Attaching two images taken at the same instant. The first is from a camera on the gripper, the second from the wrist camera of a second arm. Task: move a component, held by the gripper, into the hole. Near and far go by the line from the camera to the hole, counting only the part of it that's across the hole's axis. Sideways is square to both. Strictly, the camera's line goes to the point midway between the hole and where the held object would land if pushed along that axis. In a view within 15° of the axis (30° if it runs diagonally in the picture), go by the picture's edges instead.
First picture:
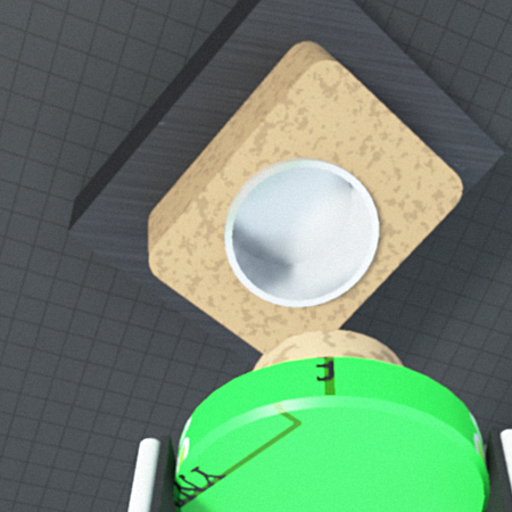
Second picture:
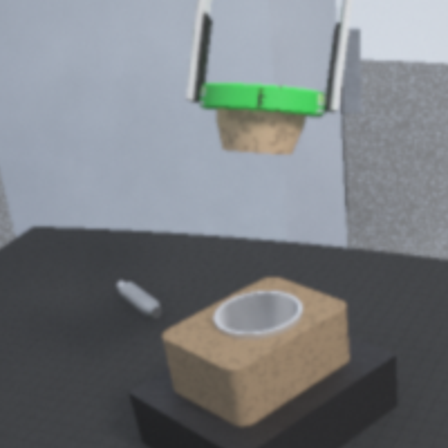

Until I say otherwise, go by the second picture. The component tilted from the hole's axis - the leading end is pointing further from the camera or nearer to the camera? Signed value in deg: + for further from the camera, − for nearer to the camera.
-15.3

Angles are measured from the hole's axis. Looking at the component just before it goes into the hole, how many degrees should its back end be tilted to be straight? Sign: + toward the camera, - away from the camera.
+15.3°

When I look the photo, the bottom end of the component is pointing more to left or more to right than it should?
left
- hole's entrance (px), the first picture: (302, 236)
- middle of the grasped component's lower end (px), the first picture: (328, 386)
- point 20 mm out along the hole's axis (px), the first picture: (317, 269)
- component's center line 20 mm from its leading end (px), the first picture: (331, 484)
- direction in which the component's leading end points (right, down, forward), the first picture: [-0.01, -0.68, 0.73]
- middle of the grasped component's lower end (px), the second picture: (257, 152)
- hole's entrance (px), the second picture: (258, 311)
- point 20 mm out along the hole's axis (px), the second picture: (252, 267)
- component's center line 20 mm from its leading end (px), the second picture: (262, 99)
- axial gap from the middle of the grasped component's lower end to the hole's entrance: 68 mm
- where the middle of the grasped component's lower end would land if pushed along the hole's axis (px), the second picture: (274, 309)
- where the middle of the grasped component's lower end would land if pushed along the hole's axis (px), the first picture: (275, 241)
